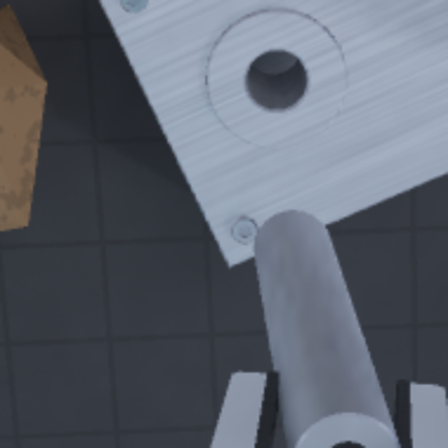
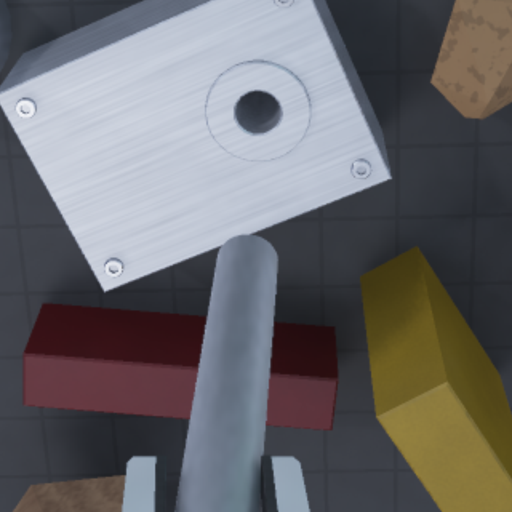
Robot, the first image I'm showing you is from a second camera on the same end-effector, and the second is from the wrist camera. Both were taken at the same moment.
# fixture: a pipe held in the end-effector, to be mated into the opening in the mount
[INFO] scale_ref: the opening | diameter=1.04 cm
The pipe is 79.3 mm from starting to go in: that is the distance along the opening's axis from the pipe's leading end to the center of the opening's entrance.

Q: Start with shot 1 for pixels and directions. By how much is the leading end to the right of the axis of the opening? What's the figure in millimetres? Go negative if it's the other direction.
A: 0

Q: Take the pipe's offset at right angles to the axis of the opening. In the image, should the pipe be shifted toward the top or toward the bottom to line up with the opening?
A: Toward the top

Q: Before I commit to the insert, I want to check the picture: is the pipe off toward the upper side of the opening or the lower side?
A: It's off toward the lower side in the picture.

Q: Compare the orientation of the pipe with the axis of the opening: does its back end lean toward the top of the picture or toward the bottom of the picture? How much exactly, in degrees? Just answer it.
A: up, 3°

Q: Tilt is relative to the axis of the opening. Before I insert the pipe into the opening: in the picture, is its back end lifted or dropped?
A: Lifted

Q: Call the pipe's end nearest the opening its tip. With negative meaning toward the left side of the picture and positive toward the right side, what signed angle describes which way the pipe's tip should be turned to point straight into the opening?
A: +2°

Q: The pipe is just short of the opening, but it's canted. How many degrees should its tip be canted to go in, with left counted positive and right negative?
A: -2°
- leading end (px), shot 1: (292, 247)
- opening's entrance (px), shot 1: (276, 80)
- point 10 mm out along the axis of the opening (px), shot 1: (278, 94)
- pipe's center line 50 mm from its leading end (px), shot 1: (325, 379)
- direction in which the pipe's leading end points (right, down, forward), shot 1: [-0.06, -0.30, 0.95]
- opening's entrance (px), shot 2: (258, 113)
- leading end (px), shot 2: (247, 260)
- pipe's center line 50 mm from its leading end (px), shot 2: (222, 463)
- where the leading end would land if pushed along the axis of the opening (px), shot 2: (258, 98)
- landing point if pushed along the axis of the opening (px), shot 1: (275, 100)
